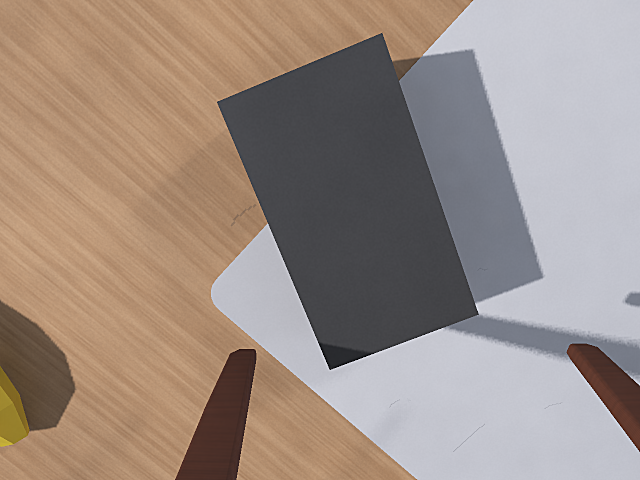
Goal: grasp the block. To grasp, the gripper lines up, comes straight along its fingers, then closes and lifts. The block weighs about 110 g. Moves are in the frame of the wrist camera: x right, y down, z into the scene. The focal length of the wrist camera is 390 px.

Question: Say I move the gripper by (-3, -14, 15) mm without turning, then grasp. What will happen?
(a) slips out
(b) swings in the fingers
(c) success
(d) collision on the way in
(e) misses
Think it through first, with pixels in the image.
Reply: Open fingertips: (254, 297) and (530, 292)
Their height above the table: 19 mm
Way in: clear.
The fingers overlap it by 13 mm from their tips.
Width at the pads: 52 mm
Once gripped, the pads press on it about 10° from head-on.
Weight: about 110 g
Center of mass: (349, 208)
The pads can hold that.
Answer: c

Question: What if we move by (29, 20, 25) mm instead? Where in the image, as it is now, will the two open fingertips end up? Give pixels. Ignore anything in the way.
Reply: (351, 388) and (604, 384)

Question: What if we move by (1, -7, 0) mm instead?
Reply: (259, 328) and (571, 323)

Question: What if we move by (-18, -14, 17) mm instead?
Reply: (211, 297) and (482, 293)

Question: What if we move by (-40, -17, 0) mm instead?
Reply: (118, 293) and (430, 289)

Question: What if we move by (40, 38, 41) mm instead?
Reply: (374, 419) and (601, 415)
